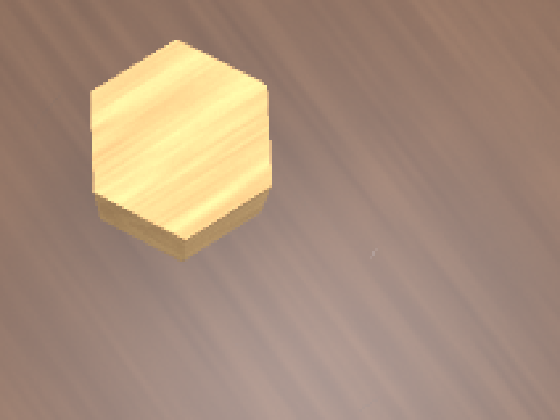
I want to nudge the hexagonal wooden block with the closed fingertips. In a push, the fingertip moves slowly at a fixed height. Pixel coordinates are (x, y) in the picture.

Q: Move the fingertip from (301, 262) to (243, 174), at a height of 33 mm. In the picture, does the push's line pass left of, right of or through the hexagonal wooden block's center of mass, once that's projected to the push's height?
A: Right of it

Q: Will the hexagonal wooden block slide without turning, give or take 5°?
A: No
